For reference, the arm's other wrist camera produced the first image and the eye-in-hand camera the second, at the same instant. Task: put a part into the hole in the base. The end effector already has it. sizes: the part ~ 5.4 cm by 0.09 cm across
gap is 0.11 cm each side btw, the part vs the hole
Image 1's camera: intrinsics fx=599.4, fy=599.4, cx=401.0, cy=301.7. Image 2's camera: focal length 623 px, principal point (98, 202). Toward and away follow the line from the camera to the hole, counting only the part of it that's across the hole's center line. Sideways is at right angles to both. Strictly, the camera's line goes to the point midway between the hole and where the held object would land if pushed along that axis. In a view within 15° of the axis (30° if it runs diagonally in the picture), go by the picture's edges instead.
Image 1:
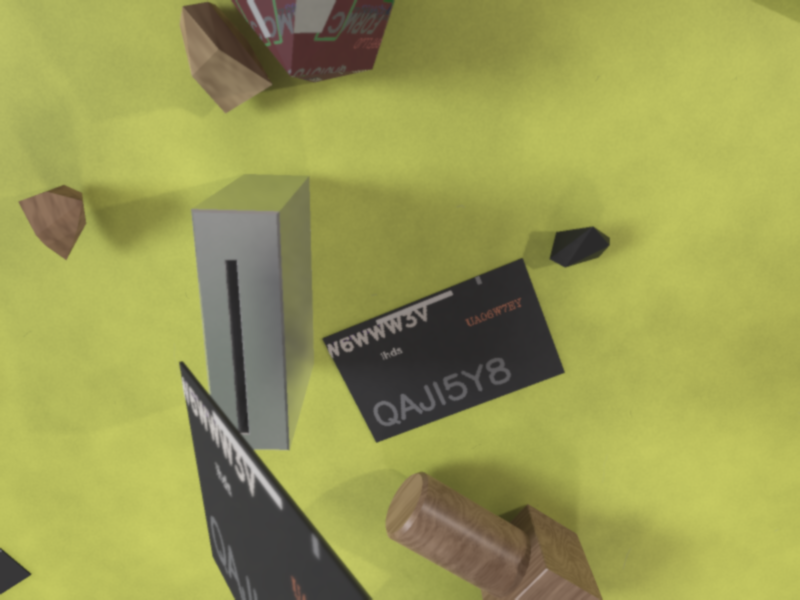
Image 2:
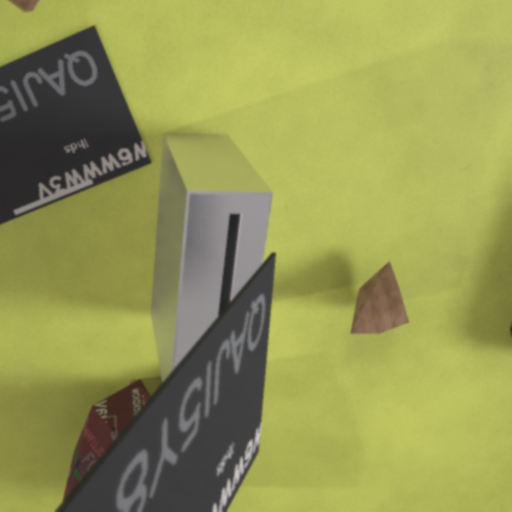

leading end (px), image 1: (198, 464)
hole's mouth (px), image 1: (237, 351)
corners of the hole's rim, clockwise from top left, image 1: (225, 260), (236, 260), (249, 433), (238, 433)
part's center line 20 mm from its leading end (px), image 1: (226, 510)
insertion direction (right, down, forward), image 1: [-0.01, -0.36, 0.93]
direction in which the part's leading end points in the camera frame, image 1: [-0.56, -0.27, 0.78]
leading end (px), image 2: (265, 358)
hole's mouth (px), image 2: (224, 302)
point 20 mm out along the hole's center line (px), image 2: (240, 341)
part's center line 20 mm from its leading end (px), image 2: (232, 410)
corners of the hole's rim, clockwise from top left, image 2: (229, 213), (241, 214), (220, 381), (210, 381)
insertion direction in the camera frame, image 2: [-0.01, -0.36, 0.93]
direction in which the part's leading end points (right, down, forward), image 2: [0.54, -0.33, 0.77]
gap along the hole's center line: 41.3 mm
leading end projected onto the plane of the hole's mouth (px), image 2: (228, 273)
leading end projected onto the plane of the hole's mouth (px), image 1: (240, 380)
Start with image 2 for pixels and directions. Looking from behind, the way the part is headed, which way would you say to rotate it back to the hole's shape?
Clockwise.
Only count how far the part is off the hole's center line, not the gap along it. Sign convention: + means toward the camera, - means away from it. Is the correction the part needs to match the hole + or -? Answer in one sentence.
The correction is -.
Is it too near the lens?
Yes
